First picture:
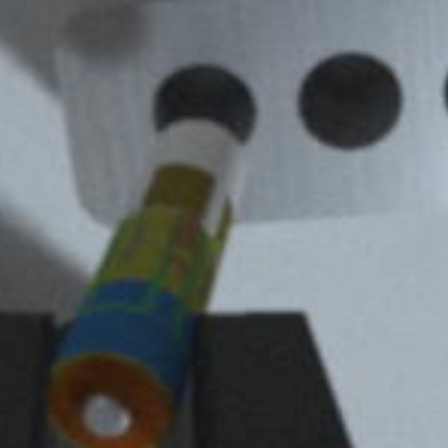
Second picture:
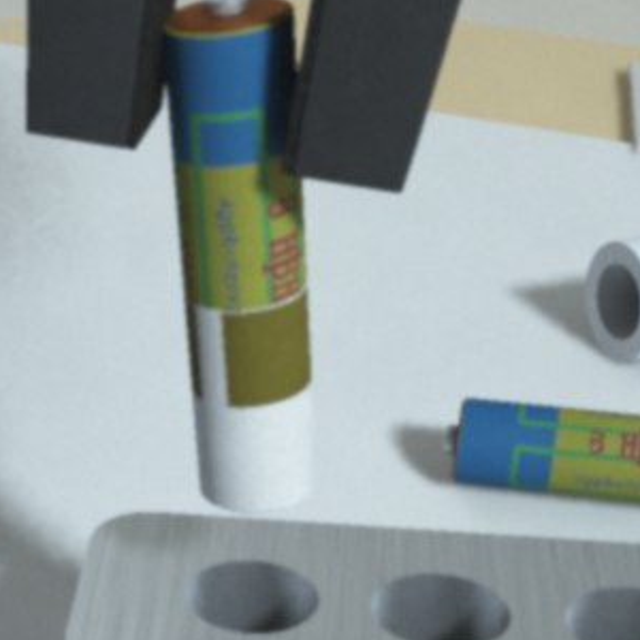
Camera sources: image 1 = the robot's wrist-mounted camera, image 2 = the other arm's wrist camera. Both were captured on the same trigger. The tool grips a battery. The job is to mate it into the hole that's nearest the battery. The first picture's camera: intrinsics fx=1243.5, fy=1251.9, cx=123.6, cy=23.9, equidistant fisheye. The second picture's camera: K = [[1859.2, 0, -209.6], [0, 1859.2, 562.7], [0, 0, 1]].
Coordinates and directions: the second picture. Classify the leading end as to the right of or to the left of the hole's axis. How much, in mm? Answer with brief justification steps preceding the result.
Leading end at (257, 487), hole at (251, 596)
Gap along the axis ≈ 12.4 mm
Pushed straight in, it lands at (251, 597)
Its miss has a component of 0.4 px to the left
Scale that way ≈ 10.75 px/mm
Offset = 0.4 / 10.75 = 0.0 mm
=> 0.0 mm

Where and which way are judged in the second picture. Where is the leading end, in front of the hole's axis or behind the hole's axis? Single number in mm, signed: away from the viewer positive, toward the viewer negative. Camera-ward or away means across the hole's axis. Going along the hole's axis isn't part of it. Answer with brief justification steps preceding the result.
The second picture: leading end at (257, 487), hole at (251, 596)
The first picture: leading end at (198, 162), hole at (203, 113)
Let g be the gap along the axis, d the offset away from the second picture's camera, and s the offset to the right in the second picture
s ≈ 0.0 mm
In the second picture it looks 10.1 mm out along the axis: 0.83 g + 0.56 d = 10.1
In the first picture it looks 5.3 mm out along the axis: 0.41 g - 0.89 d - 0.2 s = 5.3
Solving: g = 12.3 mm, d = -0.3 mm
=> -0.3
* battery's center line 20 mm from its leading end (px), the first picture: (164, 255)
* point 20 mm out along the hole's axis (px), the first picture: (194, 194)
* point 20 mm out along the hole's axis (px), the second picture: (262, 413)
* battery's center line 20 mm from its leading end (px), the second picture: (244, 287)
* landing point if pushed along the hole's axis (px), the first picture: (203, 115)
